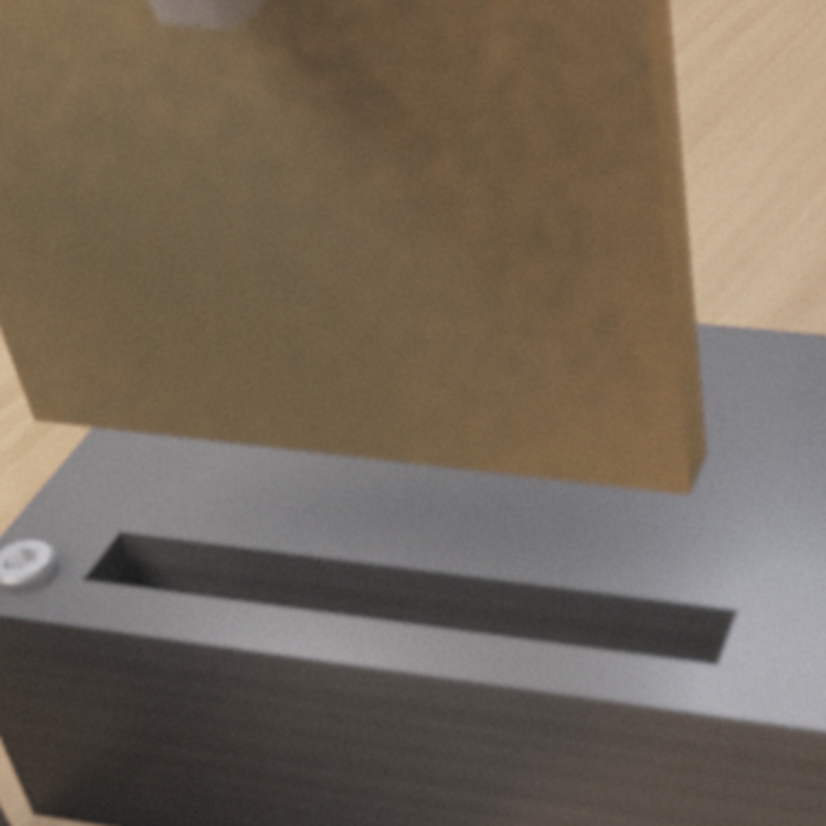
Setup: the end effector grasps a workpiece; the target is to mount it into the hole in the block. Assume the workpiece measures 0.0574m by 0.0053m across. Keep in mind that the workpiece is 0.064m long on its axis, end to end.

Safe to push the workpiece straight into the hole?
Yes. It's lined up and straight, so slide it straight in.
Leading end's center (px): [361, 439]
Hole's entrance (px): [401, 594]
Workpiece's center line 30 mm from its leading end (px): [282, 103]
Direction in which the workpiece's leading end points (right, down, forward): [0.06, 0.76, 0.65]
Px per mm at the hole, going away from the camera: 7.3
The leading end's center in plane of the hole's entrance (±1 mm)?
No
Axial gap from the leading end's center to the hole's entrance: 17 mm
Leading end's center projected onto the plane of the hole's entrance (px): [396, 594]
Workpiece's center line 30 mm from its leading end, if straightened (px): [283, 102]
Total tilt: 0°
